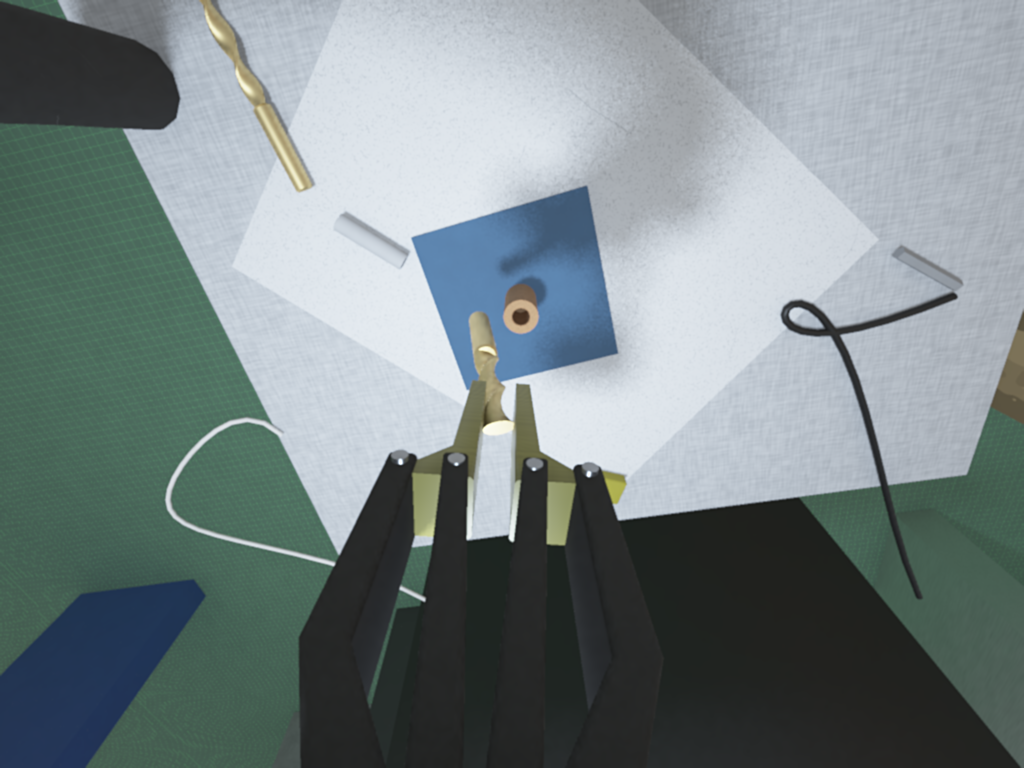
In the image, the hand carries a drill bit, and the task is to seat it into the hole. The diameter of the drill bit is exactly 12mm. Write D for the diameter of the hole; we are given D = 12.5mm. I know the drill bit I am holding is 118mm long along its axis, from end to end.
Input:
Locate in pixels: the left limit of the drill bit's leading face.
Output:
(471, 319)

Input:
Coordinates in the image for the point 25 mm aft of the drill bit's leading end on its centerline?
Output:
(481, 335)

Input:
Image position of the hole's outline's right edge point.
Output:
(529, 317)

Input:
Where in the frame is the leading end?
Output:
(479, 320)

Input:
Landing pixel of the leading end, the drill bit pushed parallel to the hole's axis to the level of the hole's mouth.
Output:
(483, 299)

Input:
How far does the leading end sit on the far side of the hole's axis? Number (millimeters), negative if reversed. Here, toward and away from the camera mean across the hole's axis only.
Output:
-10.0

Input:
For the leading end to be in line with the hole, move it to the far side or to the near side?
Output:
Far side

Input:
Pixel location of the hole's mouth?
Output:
(520, 317)

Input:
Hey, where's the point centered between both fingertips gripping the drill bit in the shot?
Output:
(499, 408)

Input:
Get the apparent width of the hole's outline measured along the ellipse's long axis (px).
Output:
18 px

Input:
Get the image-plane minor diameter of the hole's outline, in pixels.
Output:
17 px

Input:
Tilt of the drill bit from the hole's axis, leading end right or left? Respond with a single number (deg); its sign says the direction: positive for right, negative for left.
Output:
-8

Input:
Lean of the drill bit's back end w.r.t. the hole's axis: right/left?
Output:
Right

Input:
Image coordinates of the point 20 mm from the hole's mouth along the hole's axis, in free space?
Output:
(521, 326)
